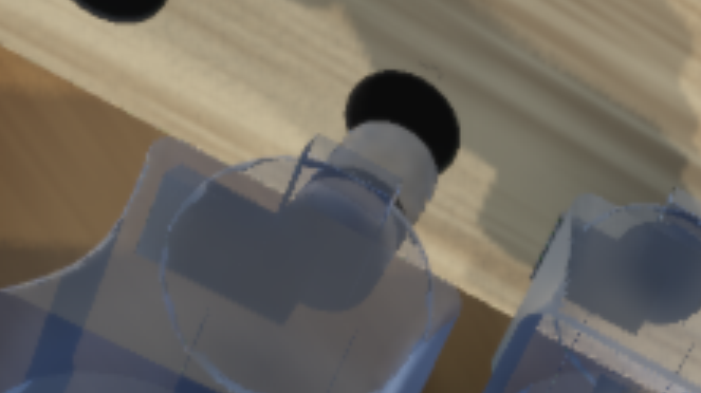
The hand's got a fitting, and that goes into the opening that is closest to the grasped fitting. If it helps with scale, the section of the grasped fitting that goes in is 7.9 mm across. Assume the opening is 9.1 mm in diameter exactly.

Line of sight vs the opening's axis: 23°
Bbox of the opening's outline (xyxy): [349, 75, 455, 177]
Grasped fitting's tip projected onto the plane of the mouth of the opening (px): [420, 125]
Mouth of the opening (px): [402, 127]
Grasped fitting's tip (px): [389, 167]
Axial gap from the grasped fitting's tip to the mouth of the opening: 11.7 mm
